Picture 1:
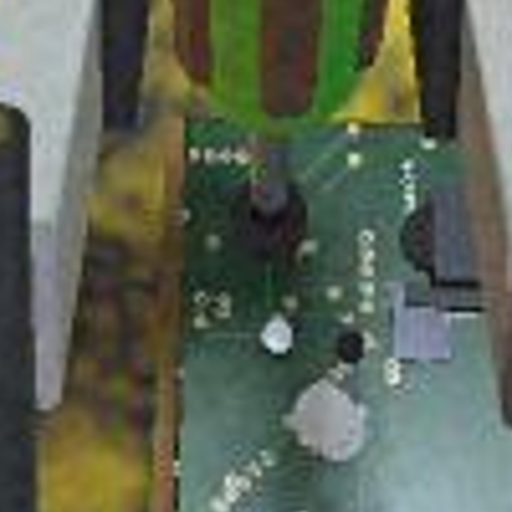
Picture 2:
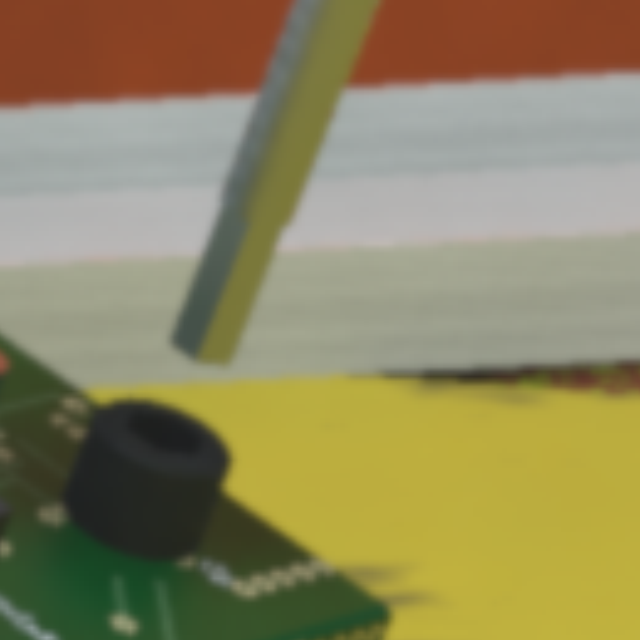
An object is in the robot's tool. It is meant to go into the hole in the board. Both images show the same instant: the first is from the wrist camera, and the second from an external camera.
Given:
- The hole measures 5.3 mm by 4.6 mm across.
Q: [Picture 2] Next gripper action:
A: It's lined up and straight, so guide it straight in.
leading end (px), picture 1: (268, 195)
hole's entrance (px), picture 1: (269, 210)
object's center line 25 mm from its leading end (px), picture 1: (270, 129)
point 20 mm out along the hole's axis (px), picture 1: (270, 160)
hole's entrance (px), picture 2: (164, 433)
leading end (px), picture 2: (201, 350)
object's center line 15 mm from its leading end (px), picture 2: (283, 136)
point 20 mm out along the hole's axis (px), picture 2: (275, 151)
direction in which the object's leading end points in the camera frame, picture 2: [-0.25, 0.86, 0.45]
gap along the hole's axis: 6.1 mm
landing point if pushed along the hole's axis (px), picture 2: (168, 433)
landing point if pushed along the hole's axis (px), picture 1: (268, 209)
